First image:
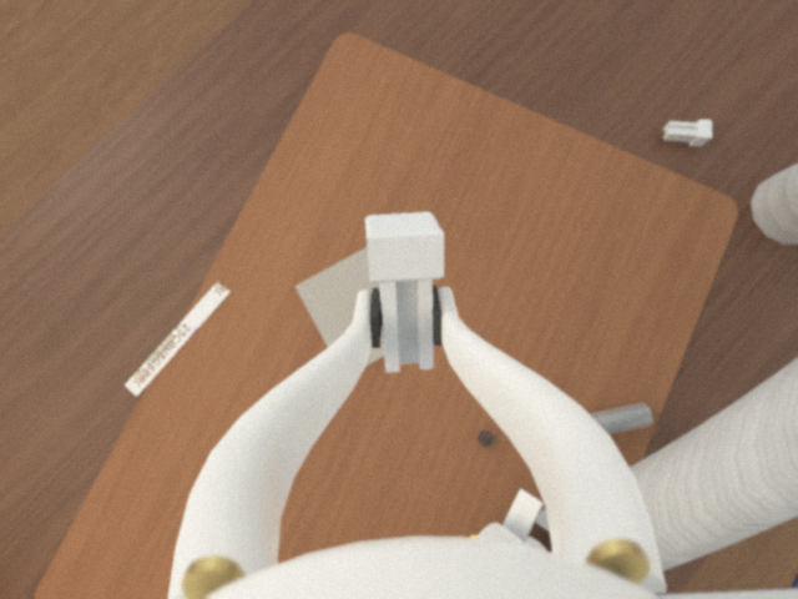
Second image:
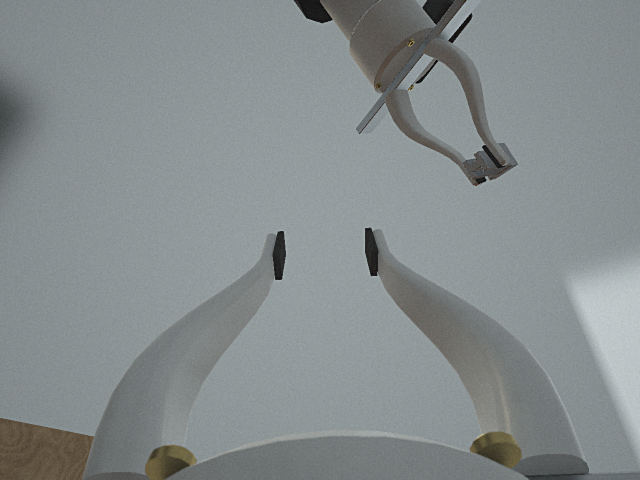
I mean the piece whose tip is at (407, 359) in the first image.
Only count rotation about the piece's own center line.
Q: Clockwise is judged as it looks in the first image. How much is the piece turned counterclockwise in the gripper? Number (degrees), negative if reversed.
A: 4.5
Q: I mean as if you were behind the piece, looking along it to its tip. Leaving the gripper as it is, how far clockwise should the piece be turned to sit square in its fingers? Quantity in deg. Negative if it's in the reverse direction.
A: 4.5
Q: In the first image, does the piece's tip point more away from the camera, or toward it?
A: Away
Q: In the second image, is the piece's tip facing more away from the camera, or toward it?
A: Toward
